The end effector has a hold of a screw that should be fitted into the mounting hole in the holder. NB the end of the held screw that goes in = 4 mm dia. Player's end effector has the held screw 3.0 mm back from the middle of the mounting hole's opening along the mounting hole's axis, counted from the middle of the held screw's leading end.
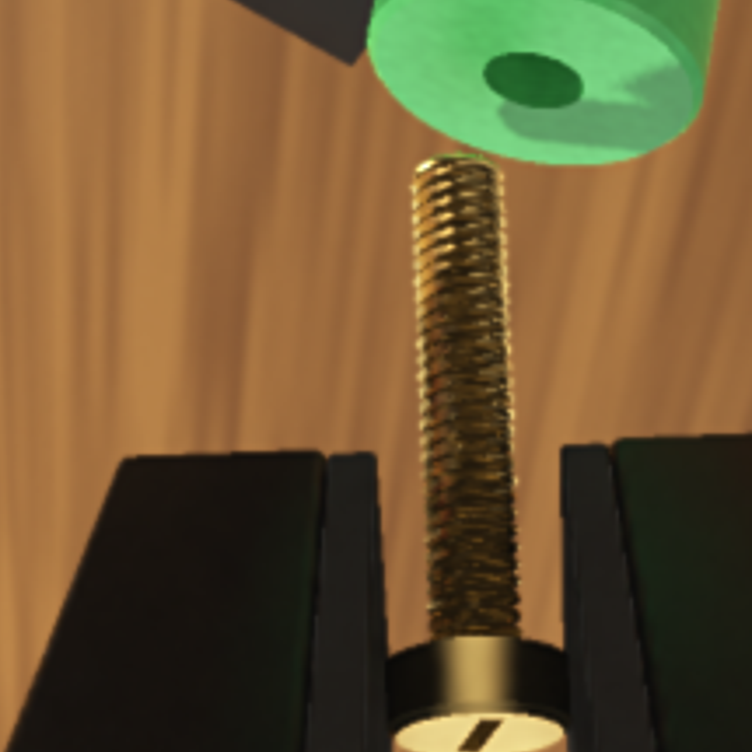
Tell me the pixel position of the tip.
(457, 173)

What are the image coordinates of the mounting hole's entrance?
(533, 81)

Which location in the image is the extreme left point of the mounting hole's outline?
(483, 70)

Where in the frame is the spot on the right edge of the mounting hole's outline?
(583, 91)

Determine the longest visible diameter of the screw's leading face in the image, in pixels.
90 px

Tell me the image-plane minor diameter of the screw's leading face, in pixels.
43 px

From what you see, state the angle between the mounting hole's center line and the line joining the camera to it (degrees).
59.5°

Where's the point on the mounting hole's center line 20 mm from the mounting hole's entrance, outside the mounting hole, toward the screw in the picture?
(451, 523)

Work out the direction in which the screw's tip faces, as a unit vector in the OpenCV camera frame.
[-0.04, -0.97, 0.24]

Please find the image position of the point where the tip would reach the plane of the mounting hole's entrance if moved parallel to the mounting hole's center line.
(469, 111)

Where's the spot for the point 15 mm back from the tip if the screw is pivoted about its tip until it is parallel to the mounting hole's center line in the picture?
(394, 496)

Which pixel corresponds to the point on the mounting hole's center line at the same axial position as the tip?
(521, 144)

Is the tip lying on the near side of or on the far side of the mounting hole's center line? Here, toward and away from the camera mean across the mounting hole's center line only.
Far side

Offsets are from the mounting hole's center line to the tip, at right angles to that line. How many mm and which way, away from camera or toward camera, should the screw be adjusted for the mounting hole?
3.6 mm toward the camera.

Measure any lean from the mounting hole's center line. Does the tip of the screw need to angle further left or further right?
Further right
